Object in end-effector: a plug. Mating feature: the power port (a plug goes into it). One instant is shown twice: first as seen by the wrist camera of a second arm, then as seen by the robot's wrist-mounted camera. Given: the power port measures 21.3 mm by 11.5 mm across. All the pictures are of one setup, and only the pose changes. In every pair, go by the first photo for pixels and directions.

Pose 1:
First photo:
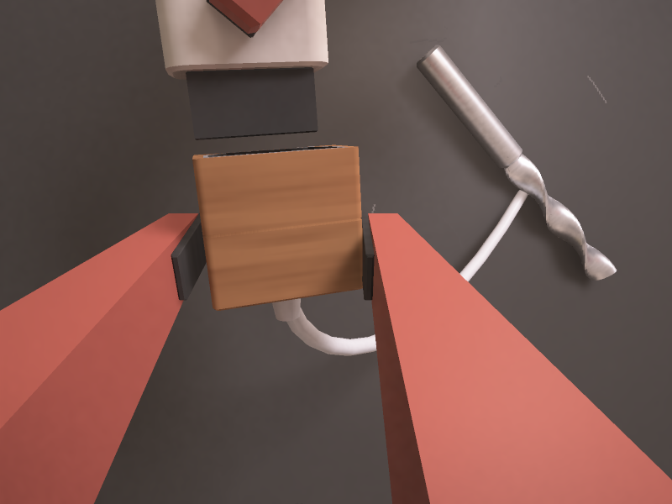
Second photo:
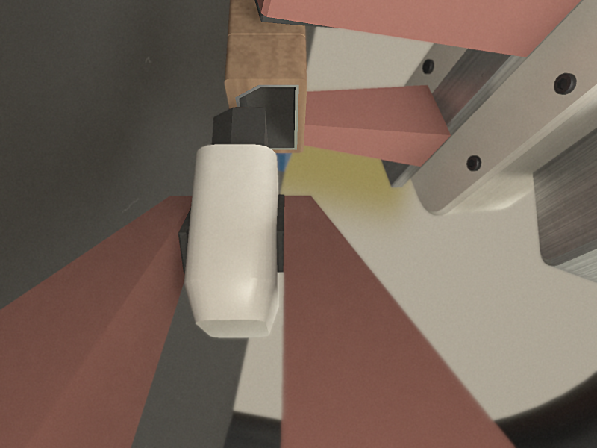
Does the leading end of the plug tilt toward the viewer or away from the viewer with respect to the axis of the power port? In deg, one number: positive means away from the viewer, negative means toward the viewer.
0

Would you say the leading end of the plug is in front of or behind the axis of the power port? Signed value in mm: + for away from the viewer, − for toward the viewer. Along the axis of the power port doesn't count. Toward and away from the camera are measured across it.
5

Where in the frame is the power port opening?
(272, 151)

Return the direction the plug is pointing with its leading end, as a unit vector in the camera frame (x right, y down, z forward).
[0.06, 0.96, 0.26]

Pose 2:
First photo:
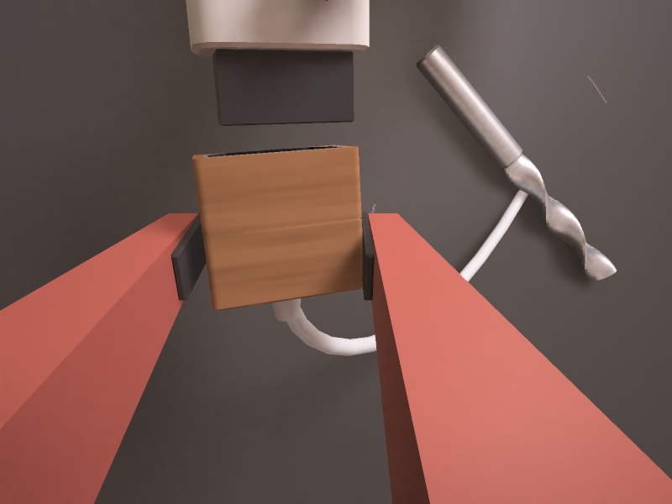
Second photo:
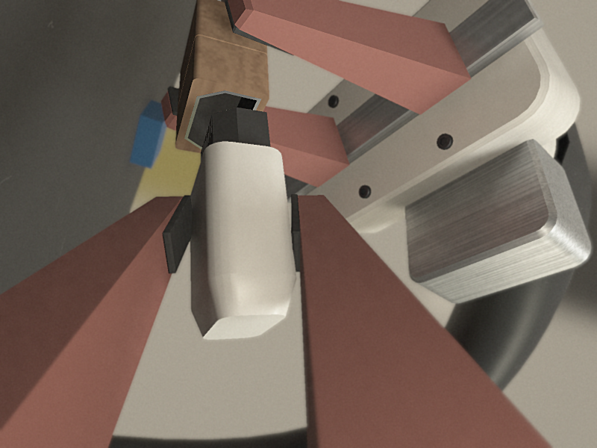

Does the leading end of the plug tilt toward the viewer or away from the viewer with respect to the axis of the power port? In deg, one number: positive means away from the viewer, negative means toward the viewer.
2

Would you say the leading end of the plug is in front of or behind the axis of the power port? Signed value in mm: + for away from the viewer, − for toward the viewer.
-2

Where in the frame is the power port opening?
(272, 151)

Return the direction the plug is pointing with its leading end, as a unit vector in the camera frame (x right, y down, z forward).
[0.02, 0.96, 0.29]

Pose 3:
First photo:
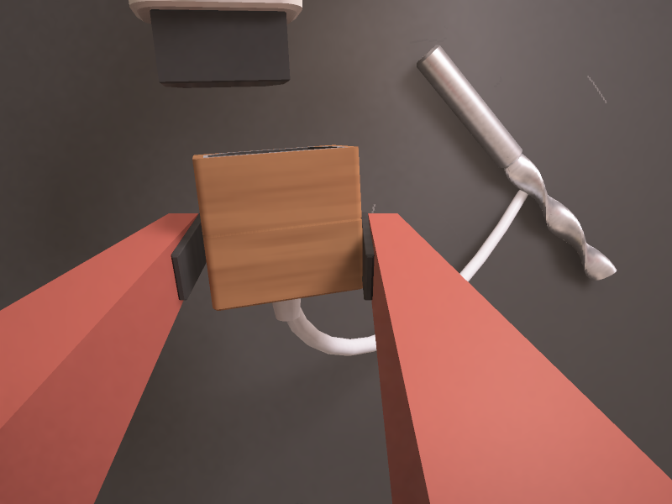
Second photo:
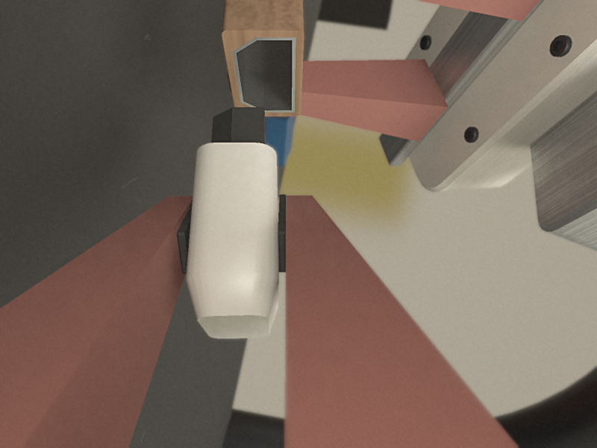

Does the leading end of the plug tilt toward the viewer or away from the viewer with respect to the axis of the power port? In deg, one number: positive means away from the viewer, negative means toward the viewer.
1

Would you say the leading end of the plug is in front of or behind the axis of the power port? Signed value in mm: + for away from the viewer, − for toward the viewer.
5

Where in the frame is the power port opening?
(272, 151)

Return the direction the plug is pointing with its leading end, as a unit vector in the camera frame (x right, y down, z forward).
[0.04, 0.96, 0.27]
